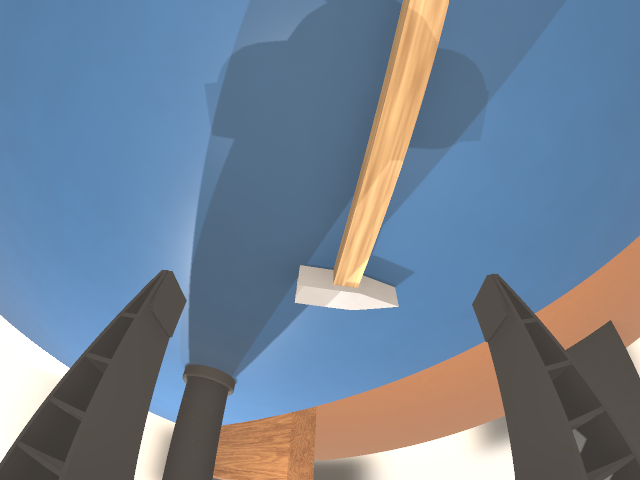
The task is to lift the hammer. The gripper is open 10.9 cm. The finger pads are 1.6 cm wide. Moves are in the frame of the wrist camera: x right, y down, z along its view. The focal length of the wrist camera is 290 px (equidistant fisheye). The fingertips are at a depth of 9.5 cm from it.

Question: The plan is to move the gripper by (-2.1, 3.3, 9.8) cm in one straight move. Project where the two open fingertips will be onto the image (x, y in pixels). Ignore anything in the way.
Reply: (219, 309) and (374, 314)

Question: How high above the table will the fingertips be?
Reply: 6.6 cm

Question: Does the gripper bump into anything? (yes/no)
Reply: no

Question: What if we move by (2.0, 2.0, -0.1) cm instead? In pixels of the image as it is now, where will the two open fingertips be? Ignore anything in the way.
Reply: (231, 342) and (514, 335)

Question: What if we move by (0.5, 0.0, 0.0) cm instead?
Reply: (192, 287) and (489, 289)

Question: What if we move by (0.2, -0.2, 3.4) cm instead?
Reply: (215, 271) and (445, 274)

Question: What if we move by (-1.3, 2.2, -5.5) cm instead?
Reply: (59, 400) and (535, 434)
